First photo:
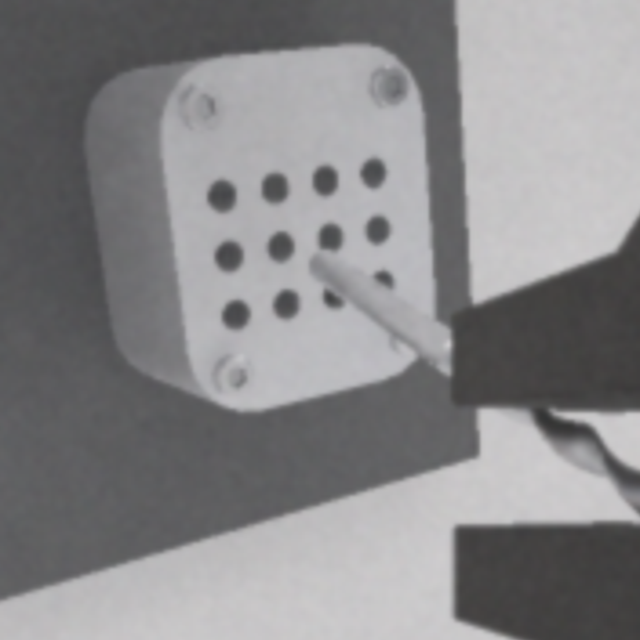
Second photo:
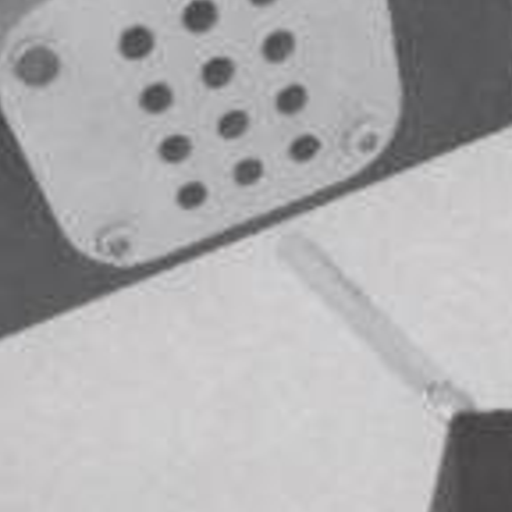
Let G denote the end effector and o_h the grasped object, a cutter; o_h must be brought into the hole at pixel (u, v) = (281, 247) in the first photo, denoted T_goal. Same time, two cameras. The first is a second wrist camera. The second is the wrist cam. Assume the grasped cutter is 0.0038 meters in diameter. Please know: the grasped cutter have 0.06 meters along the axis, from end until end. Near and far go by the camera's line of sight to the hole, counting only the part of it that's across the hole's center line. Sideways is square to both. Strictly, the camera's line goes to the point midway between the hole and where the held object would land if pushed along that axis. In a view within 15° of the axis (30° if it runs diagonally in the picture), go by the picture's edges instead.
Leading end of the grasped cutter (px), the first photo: (321, 263)
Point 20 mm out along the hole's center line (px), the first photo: (368, 259)
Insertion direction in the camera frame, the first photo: [-0.51, -0.22, 0.83]
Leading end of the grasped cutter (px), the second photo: (287, 243)
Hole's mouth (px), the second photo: (233, 124)
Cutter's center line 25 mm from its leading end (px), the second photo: (428, 381)
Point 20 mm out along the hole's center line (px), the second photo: (288, 229)
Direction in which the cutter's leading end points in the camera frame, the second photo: [-0.51, -0.65, 0.56]
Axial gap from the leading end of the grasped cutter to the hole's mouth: 17.2 mm
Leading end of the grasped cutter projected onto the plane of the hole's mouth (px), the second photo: (241, 154)
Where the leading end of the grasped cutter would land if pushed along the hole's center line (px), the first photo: (249, 252)

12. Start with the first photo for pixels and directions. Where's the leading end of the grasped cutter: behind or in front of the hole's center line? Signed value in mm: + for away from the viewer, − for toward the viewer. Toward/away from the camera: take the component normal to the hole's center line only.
-4.4

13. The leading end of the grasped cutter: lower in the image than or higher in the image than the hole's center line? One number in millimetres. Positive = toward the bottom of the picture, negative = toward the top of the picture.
+1.2

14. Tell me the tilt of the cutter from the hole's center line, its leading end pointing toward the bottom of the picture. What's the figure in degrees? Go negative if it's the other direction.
-14.7

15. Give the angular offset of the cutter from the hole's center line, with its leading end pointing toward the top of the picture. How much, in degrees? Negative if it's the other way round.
+14.7

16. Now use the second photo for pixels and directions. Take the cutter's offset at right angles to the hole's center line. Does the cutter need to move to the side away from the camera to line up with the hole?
No

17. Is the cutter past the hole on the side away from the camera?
Yes

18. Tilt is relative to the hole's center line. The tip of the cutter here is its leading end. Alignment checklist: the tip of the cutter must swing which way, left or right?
right
